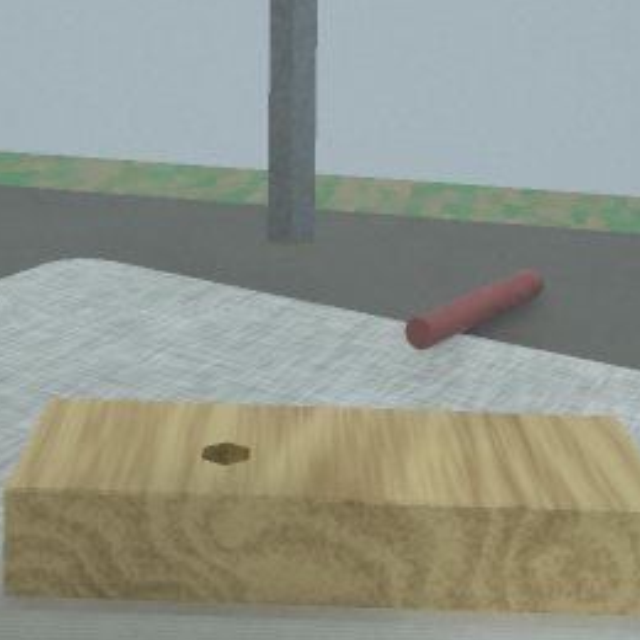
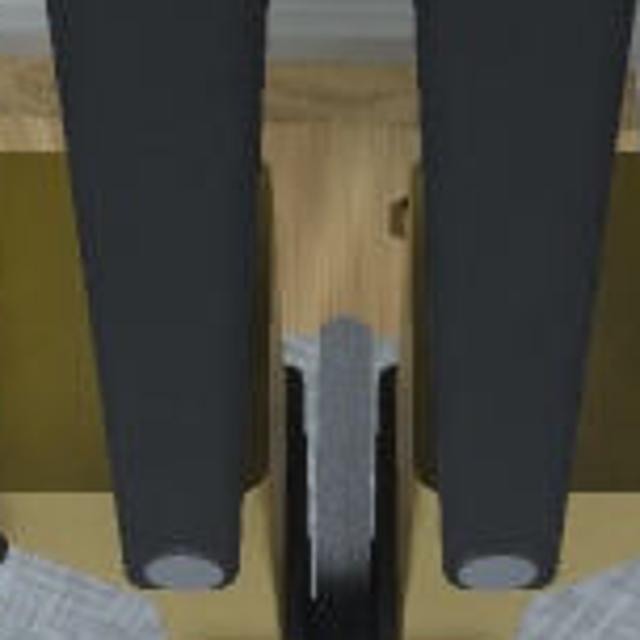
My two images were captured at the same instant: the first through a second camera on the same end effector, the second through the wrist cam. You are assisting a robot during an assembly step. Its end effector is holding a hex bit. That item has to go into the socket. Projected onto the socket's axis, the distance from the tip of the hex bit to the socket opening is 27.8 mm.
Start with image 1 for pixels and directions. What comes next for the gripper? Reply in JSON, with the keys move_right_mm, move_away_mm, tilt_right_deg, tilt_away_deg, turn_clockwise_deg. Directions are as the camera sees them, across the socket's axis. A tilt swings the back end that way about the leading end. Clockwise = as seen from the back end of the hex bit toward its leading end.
{"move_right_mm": -6.9, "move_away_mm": 4.0, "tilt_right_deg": 1, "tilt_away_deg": -4, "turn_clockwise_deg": 0}
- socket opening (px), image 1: (226,453)
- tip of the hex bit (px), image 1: (290,242)
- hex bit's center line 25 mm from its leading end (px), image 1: (293,25)
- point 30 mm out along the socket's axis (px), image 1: (232,213)
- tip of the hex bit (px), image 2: (346,336)
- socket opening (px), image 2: (414,219)
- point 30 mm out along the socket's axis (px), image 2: (411,384)
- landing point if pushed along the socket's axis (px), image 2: (354,185)
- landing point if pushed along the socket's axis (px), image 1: (282,469)
